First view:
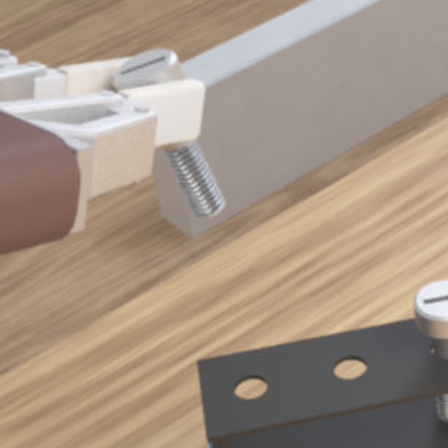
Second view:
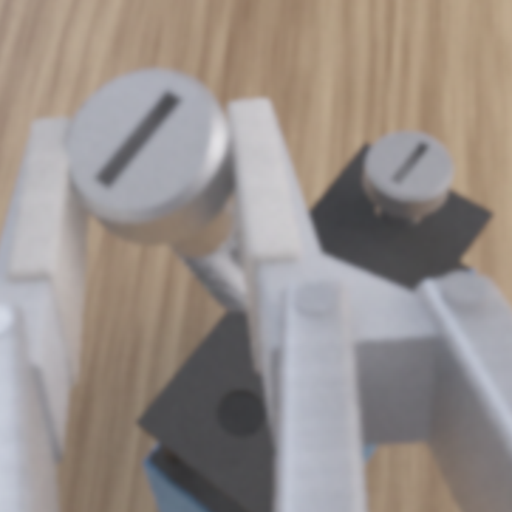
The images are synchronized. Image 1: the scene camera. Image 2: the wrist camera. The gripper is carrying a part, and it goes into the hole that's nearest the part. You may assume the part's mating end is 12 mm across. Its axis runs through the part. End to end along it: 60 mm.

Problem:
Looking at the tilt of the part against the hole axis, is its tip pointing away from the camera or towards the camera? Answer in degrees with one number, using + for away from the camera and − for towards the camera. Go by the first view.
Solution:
-6

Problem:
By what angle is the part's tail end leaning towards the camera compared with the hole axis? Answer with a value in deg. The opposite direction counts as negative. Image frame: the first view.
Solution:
-6

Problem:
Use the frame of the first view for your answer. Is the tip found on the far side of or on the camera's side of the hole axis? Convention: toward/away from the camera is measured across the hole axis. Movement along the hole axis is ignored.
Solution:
Camera's side
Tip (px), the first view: x=210, y=209
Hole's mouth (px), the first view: x=250, y=386
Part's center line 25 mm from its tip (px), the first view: x=182, y=151
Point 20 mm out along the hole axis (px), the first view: x=243, y=347
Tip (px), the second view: x=240, y=281
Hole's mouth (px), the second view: x=240, y=413
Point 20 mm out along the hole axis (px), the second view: x=240, y=386
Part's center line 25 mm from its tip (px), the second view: x=205, y=233
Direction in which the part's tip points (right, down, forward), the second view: [0.34, 0.42, 0.84]
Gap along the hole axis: 88.0 mm
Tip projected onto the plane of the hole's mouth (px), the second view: x=244, y=430
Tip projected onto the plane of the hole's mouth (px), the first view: x=243, y=394
